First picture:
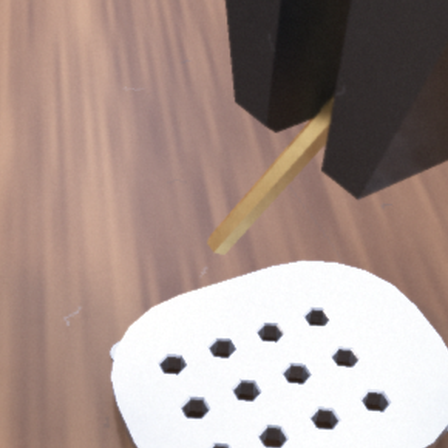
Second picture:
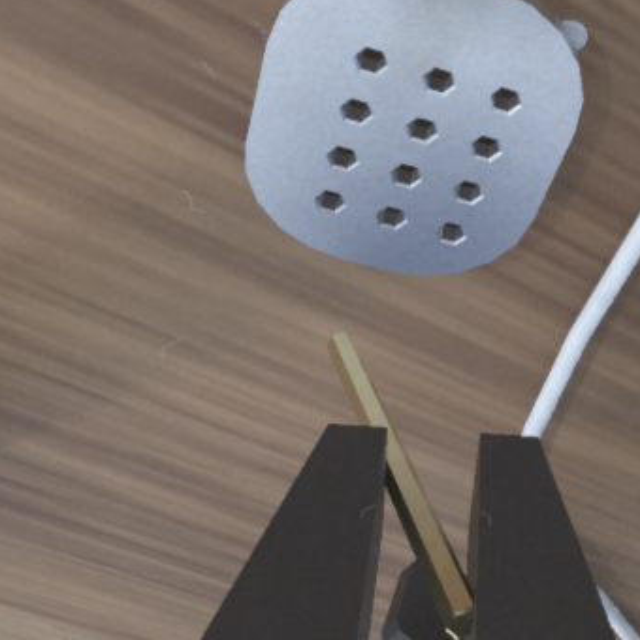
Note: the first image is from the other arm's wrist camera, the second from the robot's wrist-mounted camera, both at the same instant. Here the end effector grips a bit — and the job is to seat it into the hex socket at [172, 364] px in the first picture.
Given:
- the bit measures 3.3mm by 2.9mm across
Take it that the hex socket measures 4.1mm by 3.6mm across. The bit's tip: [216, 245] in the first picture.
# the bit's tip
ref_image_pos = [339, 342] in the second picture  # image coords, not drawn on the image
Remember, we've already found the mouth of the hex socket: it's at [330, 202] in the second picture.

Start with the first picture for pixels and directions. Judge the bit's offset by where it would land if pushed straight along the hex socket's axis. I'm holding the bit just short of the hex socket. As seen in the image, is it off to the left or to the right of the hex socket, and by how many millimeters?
To the right, 6.6 mm

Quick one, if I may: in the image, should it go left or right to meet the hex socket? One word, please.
left

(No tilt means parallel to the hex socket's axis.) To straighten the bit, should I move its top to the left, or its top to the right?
Top to the left

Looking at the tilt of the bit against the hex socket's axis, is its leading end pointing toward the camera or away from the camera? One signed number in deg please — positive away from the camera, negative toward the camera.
+8

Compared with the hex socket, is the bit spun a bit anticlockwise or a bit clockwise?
anticlockwise

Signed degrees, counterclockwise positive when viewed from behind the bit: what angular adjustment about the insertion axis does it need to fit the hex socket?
-18

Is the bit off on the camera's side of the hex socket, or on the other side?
the camera's side

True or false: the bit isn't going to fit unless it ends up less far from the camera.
False
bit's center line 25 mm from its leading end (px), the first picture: [326, 122]
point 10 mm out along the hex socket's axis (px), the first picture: [171, 323]
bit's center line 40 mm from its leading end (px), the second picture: [440, 567]
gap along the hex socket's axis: 29.5 mm
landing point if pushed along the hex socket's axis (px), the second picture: [373, 188]
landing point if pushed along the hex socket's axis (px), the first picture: [213, 379]
